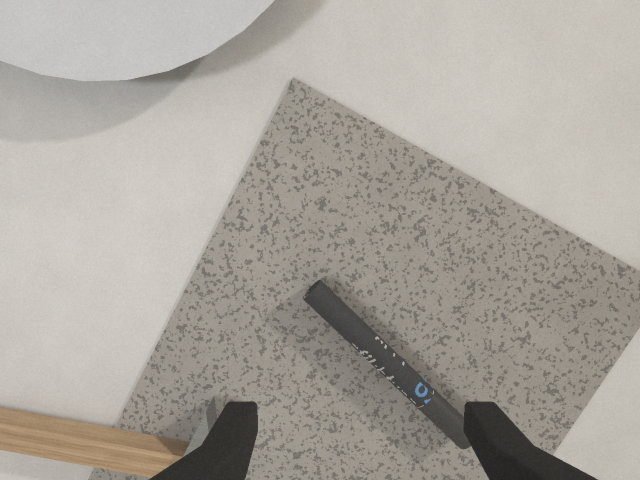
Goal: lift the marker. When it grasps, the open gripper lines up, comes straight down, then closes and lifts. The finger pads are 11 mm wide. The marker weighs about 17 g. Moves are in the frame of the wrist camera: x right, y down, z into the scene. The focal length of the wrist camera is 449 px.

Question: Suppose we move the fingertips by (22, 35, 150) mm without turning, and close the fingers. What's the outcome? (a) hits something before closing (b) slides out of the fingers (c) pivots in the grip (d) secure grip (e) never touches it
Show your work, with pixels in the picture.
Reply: Open fingertips: (325, 378) and (423, 378)
Their height above the table: 6 mm
Way in: a finger hits the marker at (427, 393).
Answer: a

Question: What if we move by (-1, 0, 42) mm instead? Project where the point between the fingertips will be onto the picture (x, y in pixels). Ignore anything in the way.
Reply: (348, 376)

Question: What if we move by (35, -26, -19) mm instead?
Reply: (502, 345)

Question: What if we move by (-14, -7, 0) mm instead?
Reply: (313, 395)

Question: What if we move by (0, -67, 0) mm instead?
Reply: (360, 195)
